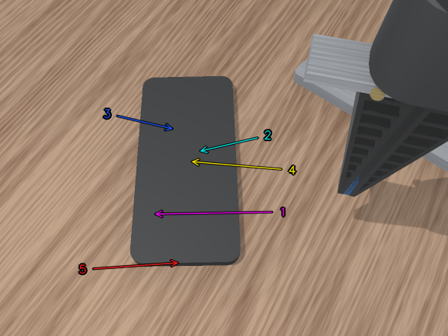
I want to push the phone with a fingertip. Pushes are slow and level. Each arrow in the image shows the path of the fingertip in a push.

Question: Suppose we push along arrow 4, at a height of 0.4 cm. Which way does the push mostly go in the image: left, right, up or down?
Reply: left

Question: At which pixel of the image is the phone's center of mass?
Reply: (186, 161)

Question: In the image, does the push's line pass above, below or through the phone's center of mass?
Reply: Through it

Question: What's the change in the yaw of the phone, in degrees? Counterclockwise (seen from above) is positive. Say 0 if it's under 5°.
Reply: 0
